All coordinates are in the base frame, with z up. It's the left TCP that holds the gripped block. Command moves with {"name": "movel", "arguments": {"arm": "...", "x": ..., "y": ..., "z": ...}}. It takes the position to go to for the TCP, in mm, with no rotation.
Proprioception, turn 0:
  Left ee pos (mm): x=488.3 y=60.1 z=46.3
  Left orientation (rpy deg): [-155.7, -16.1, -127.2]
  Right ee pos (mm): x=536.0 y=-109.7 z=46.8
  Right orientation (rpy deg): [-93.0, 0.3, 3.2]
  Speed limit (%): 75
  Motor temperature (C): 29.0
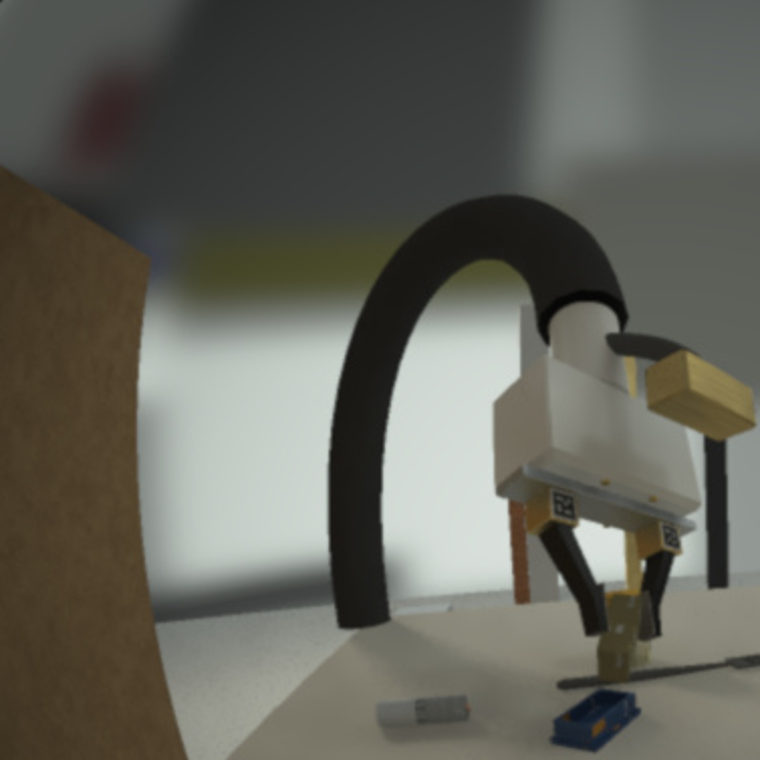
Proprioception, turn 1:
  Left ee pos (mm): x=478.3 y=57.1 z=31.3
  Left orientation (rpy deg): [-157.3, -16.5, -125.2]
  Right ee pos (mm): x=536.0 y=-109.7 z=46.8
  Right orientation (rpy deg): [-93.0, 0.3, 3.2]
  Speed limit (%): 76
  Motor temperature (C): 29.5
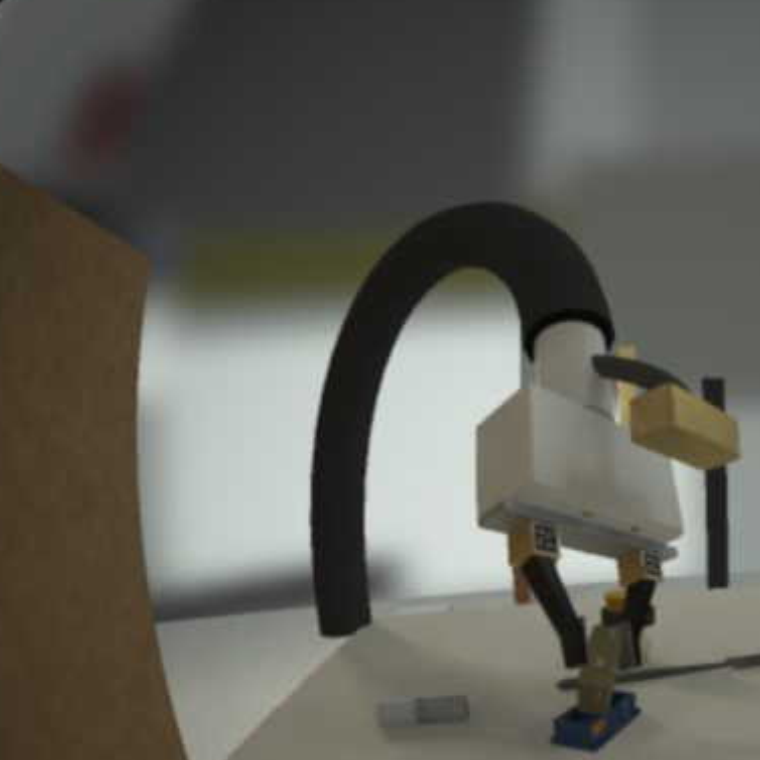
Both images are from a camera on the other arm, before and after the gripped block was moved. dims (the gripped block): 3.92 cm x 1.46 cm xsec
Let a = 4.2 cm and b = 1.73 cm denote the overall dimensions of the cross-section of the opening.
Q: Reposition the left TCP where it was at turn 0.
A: {"name": "movel", "arguments": {"arm": "left", "x": 488.3, "y": 60.1, "z": 46.3}}

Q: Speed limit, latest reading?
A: 76%

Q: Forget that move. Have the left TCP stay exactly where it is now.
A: {"name": "movel", "arguments": {"arm": "left", "x": 478.3, "y": 57.1, "z": 31.3}}
